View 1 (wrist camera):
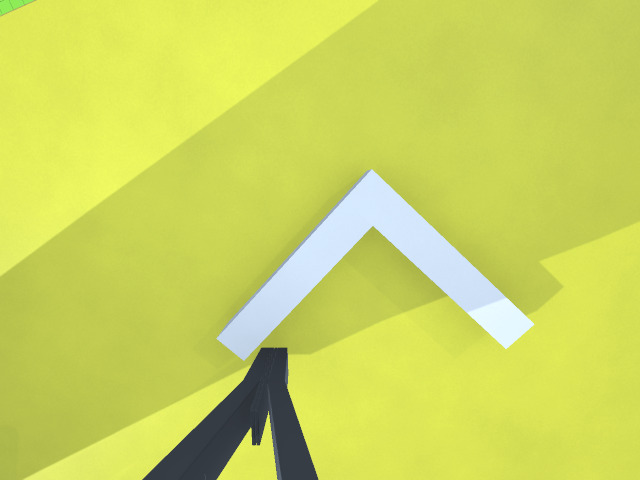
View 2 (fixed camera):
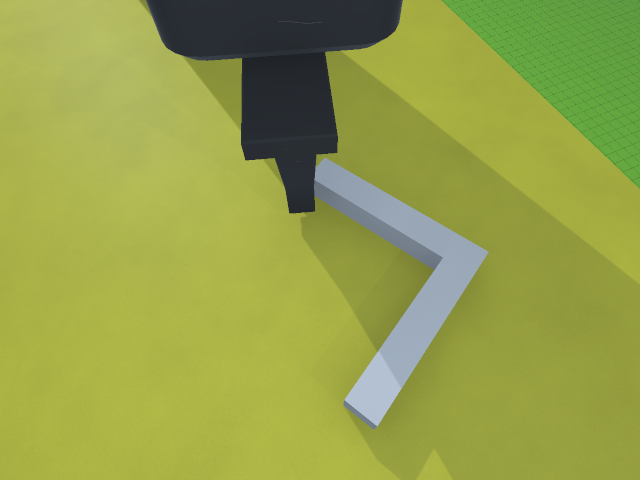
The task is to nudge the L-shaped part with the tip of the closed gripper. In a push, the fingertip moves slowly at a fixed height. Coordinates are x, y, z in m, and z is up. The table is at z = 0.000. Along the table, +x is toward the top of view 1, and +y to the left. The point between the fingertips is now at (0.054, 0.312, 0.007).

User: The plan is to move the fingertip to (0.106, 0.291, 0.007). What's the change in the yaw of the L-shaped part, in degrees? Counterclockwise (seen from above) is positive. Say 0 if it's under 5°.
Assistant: -23
